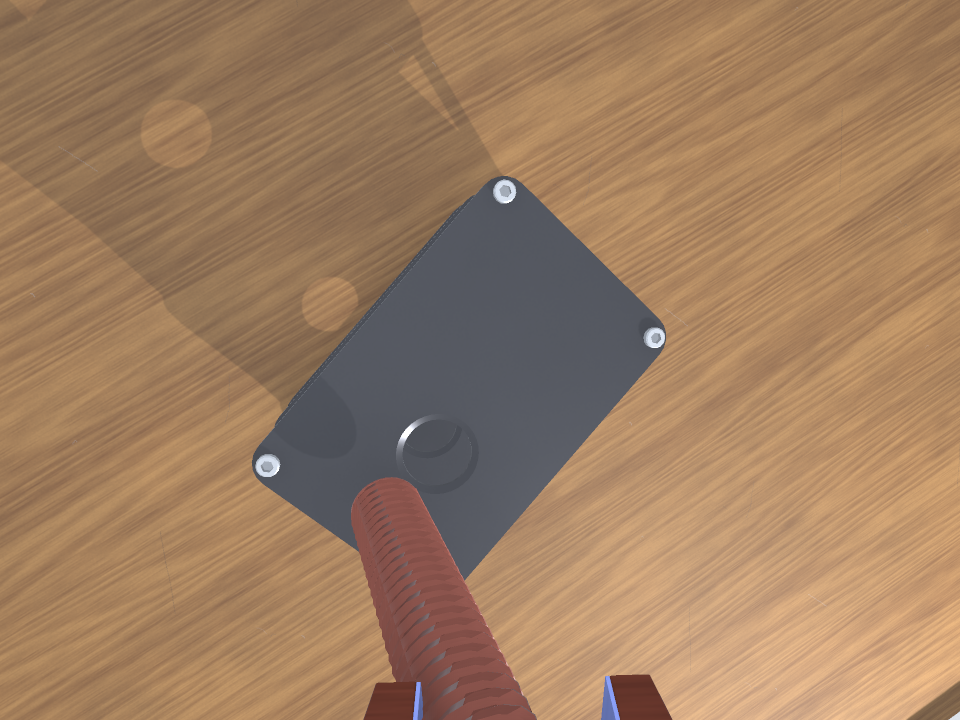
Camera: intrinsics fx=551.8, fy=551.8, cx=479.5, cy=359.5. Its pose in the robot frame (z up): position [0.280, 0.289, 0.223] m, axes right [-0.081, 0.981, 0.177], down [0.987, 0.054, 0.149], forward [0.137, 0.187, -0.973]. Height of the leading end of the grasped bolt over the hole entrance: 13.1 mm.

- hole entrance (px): (437,454)
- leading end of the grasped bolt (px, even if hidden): (385,508)
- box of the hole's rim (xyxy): [402, 420, 472, 487]
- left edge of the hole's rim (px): (403,460)
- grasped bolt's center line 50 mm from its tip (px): (437,639)
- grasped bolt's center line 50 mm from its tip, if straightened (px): (388,617)
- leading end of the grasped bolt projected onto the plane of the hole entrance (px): (385,490)
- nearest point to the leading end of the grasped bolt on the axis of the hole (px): (442,469)

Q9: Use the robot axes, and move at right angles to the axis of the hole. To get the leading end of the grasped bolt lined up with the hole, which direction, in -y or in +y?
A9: +y

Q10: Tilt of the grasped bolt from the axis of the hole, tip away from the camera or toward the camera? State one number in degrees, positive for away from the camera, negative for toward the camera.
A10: -9.1

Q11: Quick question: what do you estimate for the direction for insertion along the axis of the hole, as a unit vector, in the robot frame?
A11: [0.00, 0.00, -1.00]

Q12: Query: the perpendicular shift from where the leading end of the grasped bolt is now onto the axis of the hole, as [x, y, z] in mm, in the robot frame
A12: [-11.4, 15.0, 0.0]

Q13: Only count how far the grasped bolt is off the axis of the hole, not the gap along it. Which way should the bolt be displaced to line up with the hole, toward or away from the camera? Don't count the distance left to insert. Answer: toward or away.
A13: toward

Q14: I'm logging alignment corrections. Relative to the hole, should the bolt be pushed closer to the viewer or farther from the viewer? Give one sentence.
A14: It should be pushed closer to the viewer.

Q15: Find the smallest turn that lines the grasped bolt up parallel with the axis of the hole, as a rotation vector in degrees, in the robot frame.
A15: [11, -7, 0]

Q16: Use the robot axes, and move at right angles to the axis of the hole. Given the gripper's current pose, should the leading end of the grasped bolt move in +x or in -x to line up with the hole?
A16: -x

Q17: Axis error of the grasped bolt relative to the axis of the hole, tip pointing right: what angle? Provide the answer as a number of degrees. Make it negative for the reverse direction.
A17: -9.5

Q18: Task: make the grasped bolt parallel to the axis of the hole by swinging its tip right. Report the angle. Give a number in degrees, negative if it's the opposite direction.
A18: 9.5

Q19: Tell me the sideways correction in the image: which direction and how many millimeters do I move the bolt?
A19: Right, 17 mm

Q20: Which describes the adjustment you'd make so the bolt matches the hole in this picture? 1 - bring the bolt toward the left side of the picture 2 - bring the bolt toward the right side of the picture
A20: 2
